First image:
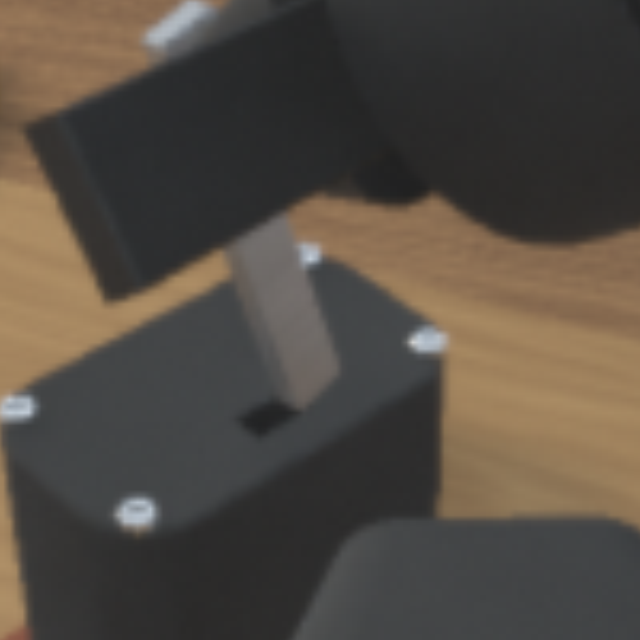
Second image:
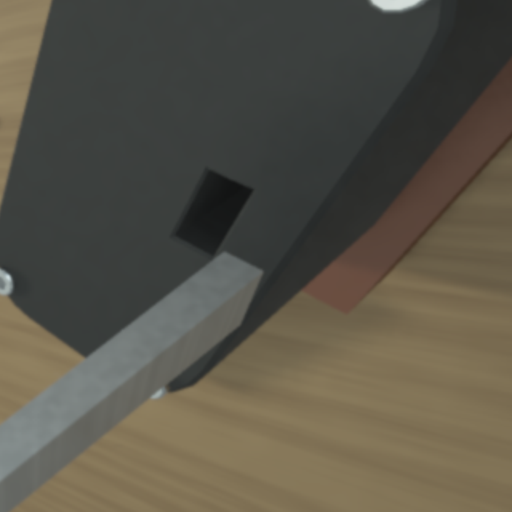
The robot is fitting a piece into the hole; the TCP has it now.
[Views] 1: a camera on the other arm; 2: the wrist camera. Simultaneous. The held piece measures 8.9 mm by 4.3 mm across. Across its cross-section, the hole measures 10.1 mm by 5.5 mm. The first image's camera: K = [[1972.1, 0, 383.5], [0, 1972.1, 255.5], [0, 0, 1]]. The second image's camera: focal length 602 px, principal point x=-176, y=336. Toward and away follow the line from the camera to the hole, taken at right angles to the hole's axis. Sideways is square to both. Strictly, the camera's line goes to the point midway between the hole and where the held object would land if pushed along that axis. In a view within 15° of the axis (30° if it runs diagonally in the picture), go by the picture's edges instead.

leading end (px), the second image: x=235, y=287

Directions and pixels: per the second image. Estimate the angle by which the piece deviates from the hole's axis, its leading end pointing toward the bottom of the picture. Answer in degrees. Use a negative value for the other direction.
-1
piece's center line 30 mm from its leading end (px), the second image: x=32, y=447

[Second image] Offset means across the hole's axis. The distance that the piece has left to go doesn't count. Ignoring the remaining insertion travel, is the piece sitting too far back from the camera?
No.

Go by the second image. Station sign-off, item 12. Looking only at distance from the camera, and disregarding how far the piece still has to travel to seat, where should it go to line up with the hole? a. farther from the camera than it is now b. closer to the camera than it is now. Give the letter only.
a

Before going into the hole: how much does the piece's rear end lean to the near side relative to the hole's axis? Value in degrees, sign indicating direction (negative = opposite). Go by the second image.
-15

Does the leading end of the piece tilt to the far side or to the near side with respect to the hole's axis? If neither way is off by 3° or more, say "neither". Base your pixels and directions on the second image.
near side
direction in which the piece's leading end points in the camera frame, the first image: [0.22, 0.70, 0.68]
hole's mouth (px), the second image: x=209, y=215
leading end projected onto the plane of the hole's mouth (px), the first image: x=311, y=441
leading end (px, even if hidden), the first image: x=310, y=387
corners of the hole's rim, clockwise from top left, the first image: x=235, y=418, x=286, y=388, x=310, y=406, x=258, y=436
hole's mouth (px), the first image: x=272, y=412

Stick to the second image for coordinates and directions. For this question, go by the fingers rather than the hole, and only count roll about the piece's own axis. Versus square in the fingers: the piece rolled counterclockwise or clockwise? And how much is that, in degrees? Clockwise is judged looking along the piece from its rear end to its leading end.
clockwise, 6°

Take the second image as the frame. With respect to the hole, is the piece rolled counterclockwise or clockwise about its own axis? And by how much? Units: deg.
counterclockwise, 5°
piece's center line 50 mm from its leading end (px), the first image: x=215, y=127
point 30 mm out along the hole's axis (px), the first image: x=267, y=252
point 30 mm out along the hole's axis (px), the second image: x=58, y=320
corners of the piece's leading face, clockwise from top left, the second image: x=230, y=254, x=260, y=269, x=240, y=317, x=212, y=302
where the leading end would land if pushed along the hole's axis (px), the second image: x=281, y=249
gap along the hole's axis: 0.011 m

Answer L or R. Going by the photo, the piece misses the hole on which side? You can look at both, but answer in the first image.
R
